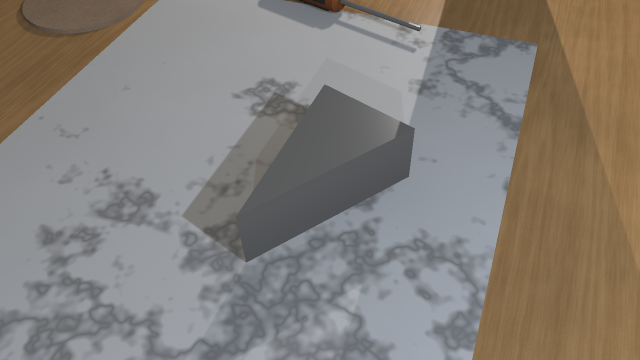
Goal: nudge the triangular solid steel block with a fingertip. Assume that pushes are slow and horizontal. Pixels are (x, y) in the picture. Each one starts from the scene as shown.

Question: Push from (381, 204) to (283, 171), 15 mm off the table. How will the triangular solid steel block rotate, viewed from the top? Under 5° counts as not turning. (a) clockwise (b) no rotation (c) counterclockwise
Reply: a

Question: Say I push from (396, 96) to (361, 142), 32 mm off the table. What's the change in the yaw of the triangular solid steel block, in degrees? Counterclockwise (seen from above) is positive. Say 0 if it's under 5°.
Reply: -9

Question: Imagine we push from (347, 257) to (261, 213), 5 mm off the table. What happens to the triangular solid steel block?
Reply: It slides, and turns clockwise by about 35° (seen from above).

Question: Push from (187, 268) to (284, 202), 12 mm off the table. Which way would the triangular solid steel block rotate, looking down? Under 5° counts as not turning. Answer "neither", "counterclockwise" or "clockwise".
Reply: counterclockwise

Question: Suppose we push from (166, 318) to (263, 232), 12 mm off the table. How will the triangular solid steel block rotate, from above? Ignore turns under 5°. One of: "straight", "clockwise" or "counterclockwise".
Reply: straight

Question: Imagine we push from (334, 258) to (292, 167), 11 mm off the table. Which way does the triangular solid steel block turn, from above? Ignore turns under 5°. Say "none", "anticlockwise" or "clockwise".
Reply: clockwise

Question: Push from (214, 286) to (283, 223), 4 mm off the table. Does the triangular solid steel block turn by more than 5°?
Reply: No.

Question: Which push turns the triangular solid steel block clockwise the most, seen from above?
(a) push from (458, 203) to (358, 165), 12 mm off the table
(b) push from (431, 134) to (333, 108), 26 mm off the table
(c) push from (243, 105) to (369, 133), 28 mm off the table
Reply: (c)
